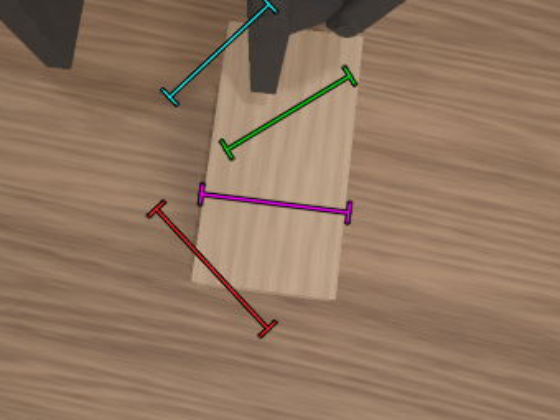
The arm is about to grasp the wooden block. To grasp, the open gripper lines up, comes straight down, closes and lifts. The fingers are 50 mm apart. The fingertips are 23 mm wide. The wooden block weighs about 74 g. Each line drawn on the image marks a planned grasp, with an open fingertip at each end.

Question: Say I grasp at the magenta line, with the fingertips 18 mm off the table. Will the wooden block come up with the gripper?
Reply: Yes.
